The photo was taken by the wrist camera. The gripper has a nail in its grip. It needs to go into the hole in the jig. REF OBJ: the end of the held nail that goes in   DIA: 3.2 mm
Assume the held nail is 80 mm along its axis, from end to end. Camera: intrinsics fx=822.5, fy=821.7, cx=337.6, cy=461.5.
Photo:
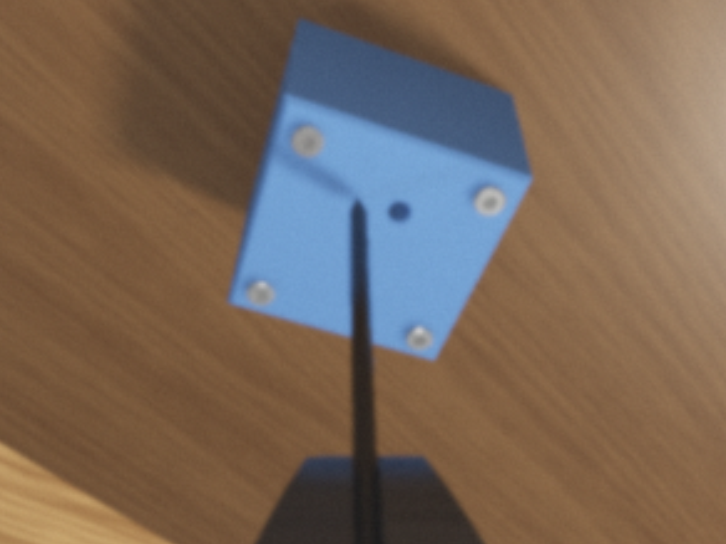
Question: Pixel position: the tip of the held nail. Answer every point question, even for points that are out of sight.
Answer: (357, 198)
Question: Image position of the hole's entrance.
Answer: (398, 212)
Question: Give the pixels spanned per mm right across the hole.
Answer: 5.7
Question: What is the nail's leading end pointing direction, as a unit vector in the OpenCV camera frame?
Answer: [0.00, -0.74, 0.68]
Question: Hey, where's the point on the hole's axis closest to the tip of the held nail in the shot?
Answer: (398, 213)
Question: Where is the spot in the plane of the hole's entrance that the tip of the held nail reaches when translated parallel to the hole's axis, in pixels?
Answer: (357, 198)
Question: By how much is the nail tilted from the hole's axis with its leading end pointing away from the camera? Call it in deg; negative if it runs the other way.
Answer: 0
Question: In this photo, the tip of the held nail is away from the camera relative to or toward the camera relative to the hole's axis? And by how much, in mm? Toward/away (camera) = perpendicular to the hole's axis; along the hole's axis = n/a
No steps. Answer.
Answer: Toward, 2.8 mm
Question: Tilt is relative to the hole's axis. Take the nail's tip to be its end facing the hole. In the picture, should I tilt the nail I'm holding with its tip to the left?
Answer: No
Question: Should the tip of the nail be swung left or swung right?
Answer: It should be swung right.
